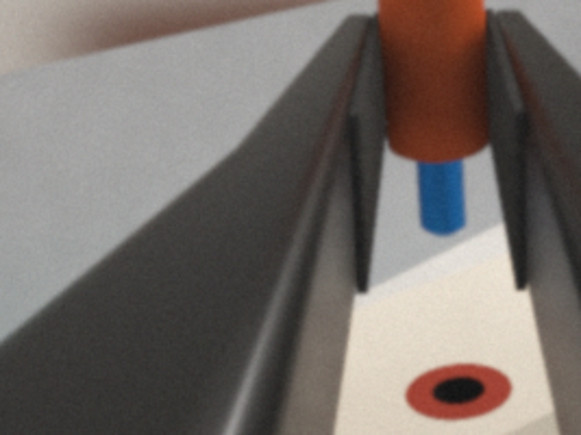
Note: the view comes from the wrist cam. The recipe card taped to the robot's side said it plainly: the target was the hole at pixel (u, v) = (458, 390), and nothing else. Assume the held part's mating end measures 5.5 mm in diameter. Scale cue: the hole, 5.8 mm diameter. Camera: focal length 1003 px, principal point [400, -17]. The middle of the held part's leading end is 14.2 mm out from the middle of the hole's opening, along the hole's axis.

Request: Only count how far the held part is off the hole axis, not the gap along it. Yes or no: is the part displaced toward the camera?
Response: No

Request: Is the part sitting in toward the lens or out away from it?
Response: out

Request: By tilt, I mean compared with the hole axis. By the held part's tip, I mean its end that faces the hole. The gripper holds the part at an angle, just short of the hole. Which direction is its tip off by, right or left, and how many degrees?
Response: Left, 3 degrees

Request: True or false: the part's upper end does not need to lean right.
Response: true

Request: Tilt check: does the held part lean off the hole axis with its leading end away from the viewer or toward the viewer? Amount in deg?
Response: 8° away

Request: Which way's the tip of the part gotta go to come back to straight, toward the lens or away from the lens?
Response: Toward

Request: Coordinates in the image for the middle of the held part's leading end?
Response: [443, 228]

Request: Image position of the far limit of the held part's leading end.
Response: [442, 221]

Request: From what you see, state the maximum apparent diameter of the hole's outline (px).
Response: 54

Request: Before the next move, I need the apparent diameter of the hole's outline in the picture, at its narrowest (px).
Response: 28

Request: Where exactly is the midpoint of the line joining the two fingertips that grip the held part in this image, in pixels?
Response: [435, 74]

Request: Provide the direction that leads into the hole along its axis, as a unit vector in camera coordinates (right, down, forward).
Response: [0.11, 0.99, 0.11]

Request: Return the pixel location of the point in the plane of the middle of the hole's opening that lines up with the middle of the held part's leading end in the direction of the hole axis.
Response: [455, 343]
